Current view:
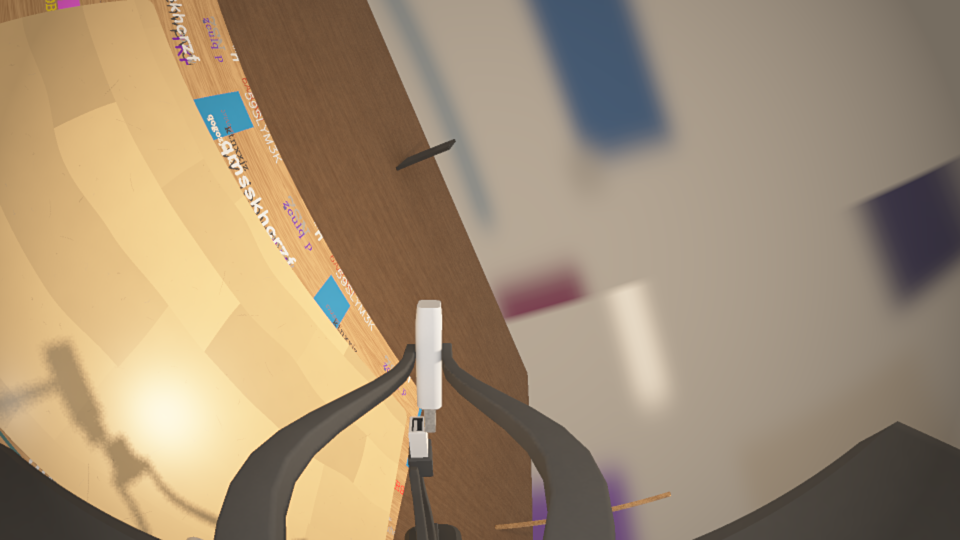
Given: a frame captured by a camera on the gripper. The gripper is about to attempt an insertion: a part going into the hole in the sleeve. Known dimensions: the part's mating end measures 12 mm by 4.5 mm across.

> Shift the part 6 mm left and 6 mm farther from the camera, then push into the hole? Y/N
No. Swing the part's tail end 3 deg left, pivoting on its tip. Roll it 2 deg counterclockwise, as seen from its tail end. Then make that move, and push it straight in.
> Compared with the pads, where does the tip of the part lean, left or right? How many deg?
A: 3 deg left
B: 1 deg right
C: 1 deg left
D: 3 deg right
A
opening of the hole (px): (417, 424)
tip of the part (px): (430, 425)
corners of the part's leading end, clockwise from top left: (425, 418), (436, 418), (435, 432), (424, 432)
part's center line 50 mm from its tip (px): (429, 310)
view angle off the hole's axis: 60 deg
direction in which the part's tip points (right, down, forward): [-0.03, 1.00, 0.08]
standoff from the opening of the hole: 2 mm
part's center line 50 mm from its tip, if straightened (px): (422, 310)
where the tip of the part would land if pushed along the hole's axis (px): (430, 430)
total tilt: 3 deg
